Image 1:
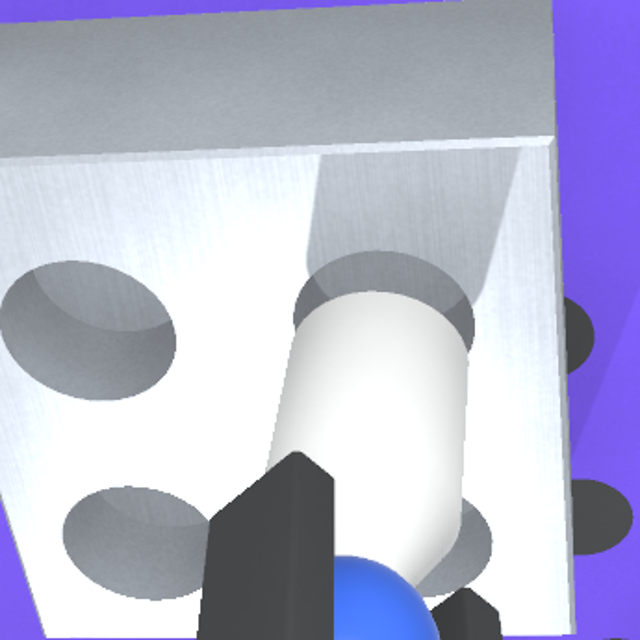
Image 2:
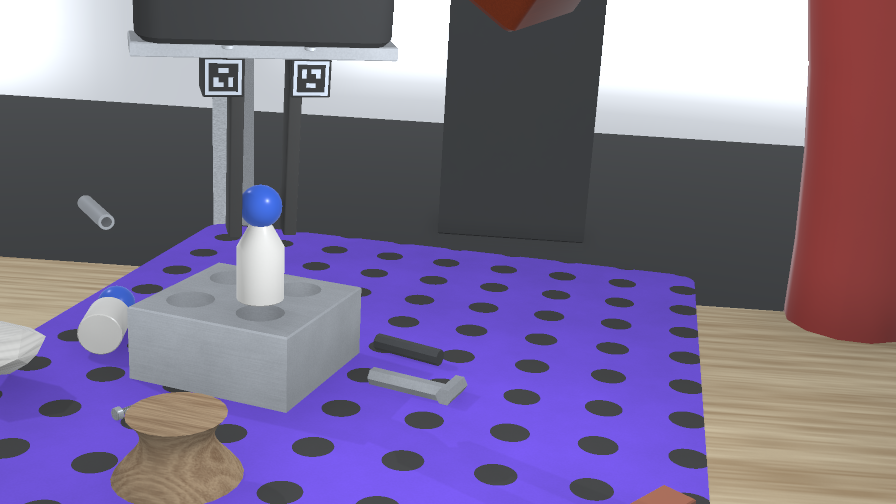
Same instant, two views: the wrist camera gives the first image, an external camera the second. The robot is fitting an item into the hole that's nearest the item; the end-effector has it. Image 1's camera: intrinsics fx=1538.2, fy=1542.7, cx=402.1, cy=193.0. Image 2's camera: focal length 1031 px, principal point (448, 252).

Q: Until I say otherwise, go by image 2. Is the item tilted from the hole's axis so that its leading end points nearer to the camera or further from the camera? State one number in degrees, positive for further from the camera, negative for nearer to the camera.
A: 0
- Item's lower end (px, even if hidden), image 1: (379, 360)
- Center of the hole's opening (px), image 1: (383, 325)
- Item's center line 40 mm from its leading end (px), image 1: (346, 621)
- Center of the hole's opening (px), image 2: (260, 312)
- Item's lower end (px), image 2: (260, 298)
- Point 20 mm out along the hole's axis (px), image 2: (260, 272)
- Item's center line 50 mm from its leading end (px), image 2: (260, 194)
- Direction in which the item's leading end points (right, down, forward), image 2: [-0.06, 0.96, 0.29]
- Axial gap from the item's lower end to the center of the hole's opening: 0.69 cm
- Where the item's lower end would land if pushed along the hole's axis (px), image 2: (260, 312)
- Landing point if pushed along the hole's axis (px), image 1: (383, 325)
